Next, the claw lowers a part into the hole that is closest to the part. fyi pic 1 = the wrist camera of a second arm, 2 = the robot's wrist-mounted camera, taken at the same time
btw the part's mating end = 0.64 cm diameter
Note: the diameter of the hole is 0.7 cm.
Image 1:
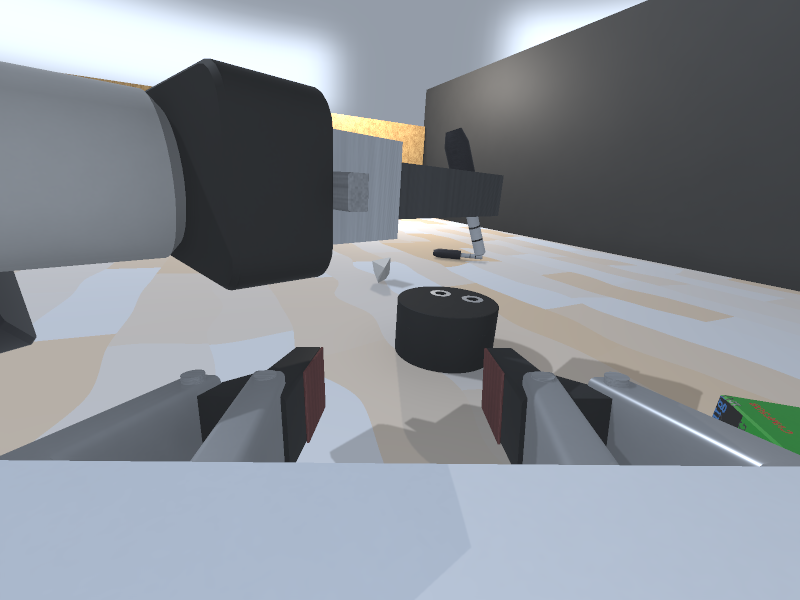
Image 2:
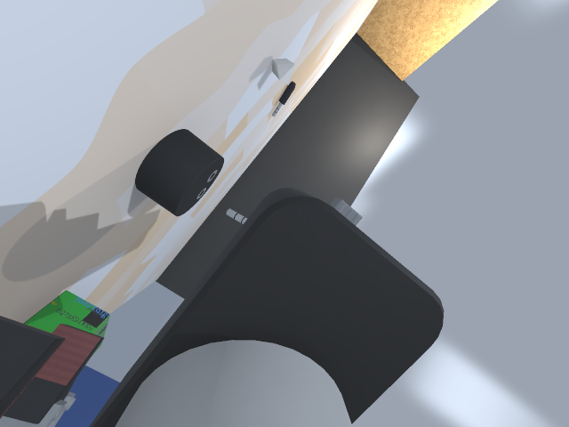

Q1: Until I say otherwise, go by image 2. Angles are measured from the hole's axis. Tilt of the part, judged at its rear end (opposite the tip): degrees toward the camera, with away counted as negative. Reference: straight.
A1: 19.9°

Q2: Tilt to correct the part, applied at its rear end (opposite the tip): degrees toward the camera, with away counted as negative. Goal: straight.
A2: -19.9°

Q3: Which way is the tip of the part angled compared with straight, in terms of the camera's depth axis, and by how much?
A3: Away from the camera, 19.9°

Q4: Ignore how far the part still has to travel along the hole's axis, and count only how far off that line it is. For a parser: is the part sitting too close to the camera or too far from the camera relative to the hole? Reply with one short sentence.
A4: It is too far from the camera.

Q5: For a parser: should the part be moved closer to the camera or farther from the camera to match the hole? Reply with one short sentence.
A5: It should be moved closer to the camera.

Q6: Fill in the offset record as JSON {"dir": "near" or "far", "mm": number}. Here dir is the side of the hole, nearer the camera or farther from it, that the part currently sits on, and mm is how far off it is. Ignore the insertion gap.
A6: {"dir": "far", "mm": 3}

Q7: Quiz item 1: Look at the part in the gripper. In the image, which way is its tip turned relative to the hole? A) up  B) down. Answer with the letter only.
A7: B
